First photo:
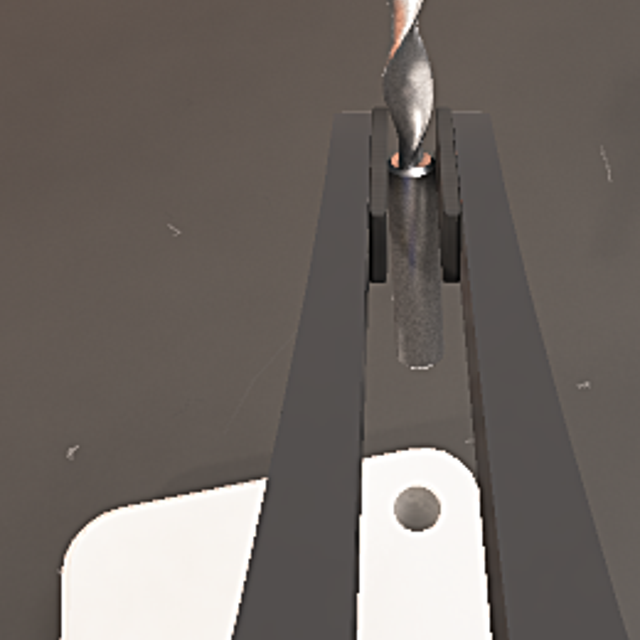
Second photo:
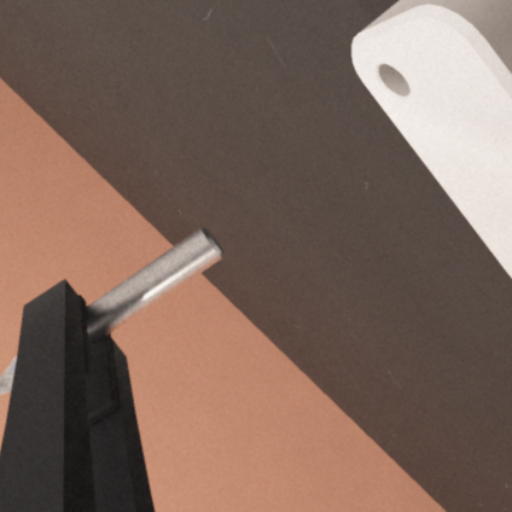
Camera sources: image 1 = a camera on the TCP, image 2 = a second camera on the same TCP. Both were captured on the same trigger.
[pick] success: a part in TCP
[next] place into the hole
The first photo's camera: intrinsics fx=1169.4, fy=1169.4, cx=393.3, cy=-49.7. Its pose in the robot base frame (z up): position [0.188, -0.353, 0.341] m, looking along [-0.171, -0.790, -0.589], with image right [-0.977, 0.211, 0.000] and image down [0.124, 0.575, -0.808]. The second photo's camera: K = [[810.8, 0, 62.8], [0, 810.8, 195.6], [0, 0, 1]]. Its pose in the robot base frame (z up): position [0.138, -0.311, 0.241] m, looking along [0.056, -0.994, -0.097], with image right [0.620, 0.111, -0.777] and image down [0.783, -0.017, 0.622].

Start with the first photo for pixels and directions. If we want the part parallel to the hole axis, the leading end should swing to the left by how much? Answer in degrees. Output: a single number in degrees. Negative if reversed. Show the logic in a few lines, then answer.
Leading end at (420, 356)
30 mm back along its center line: (409, 137)
If it were straight, that would be at (423, 190)
The difference has a component of 15.8 px to the left
At about 8.85 px/mm, that's 15.8 / 8.85 = 1.8 mm
Its back end leans asin(1.8 / 30) = 3° that way, so its leading end points to the right
Final answer: 3

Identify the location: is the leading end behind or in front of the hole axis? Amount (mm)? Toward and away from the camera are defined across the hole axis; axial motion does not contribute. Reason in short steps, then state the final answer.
The first photo: leading end at (420, 356), hole at (417, 507)
The second photo: leading end at (215, 240), hole at (392, 81)
Let g be the gap along the axis, d the offset away from the first photo's camera, and s the offset to the right in the first photo
s ≈ 0.0 mm
In the first photo it looks 16.9 mm out along the axis: 0.48 g + 0.88 d = 16.9
In the second photo it looks 35.7 mm out along the axis: 0.89 g + 0.41 d - 0.2 s = 35.7
Solving: g = 41.8 mm, d = -3.6 mm
Final answer: 3.6 mm in front

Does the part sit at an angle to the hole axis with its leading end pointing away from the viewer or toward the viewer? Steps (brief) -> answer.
If it were straight, the part would be seen about 35° from end-on
It's seen about 54° from end-on
Its back end leans 54 - 35 = 19° away from the viewer, so its leading end points toward the viewer
Final answer: Toward

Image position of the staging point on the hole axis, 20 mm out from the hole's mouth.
(418, 430)

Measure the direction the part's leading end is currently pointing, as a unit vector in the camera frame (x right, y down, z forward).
[0.05, 0.96, 0.29]

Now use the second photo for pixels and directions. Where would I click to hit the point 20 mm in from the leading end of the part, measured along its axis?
(115, 307)

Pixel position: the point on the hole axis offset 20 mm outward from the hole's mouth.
(304, 154)

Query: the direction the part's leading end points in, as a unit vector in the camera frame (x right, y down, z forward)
[0.78, -0.57, -0.24]

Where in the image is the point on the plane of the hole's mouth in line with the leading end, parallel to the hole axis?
(406, 82)

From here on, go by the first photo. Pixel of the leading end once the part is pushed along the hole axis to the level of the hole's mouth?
(416, 530)

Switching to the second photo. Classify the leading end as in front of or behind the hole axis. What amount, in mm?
3.0 mm in front

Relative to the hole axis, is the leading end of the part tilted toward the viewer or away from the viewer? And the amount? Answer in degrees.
19 degrees toward

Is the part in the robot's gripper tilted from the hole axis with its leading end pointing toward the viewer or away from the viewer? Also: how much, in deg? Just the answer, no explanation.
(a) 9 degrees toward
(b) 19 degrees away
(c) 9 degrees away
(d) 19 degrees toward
d
